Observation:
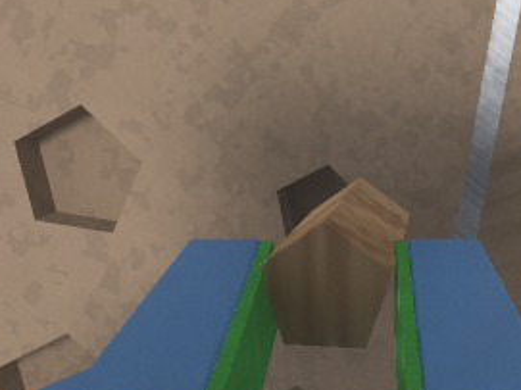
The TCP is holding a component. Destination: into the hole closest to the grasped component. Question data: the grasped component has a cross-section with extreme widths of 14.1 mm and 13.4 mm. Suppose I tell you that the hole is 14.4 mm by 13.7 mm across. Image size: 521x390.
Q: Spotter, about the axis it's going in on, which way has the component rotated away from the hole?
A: Counterclockwise
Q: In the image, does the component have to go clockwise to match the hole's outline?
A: Yes.
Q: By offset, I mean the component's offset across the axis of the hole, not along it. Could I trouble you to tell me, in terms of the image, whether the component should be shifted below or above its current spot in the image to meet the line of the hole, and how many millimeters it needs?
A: Above, 0.8 mm
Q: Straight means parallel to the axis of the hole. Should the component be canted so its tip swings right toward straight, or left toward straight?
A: Left
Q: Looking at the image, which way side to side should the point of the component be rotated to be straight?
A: Left
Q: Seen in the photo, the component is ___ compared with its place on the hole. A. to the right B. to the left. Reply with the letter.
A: A
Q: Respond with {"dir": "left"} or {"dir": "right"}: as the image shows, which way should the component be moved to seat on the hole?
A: {"dir": "left"}
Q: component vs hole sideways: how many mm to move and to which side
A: 6.5 mm, left
